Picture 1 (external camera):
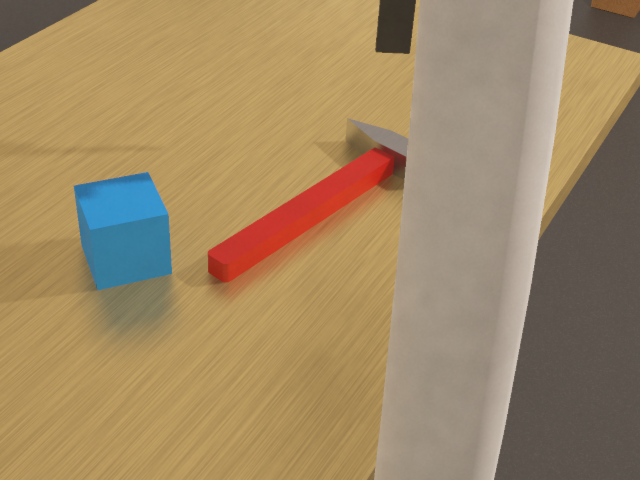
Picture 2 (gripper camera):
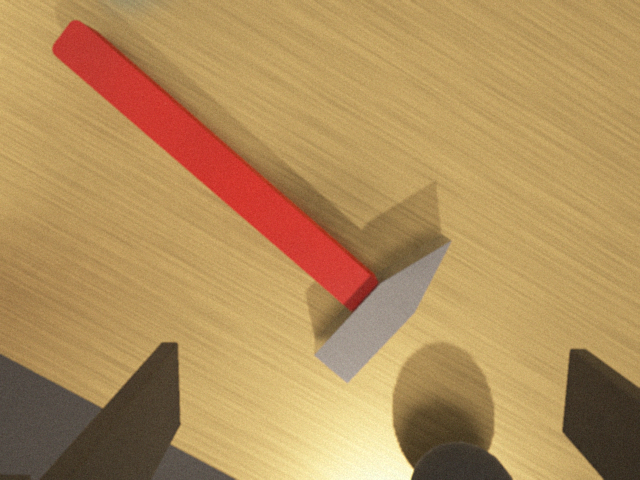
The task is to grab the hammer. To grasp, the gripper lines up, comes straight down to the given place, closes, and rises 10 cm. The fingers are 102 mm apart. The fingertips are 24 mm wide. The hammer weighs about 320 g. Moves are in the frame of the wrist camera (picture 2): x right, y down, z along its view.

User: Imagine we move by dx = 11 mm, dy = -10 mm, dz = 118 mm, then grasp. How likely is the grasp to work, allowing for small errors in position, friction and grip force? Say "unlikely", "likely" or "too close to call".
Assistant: too close to call

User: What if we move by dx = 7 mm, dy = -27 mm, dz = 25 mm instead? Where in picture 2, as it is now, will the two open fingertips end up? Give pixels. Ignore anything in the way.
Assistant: [224, 275] and [549, 280]

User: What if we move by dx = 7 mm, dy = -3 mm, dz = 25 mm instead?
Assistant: [222, 351] and [547, 357]

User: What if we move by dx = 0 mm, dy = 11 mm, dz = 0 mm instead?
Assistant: [180, 426] and [564, 433]

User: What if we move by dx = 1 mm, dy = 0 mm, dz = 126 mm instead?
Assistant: [250, 314] and [448, 317]

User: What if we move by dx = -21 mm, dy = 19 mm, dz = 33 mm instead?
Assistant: [145, 413] and [453, 418]

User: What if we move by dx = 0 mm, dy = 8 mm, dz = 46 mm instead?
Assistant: [215, 370] and [502, 375]

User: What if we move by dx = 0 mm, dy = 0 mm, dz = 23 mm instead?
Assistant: [200, 363] and [528, 368]
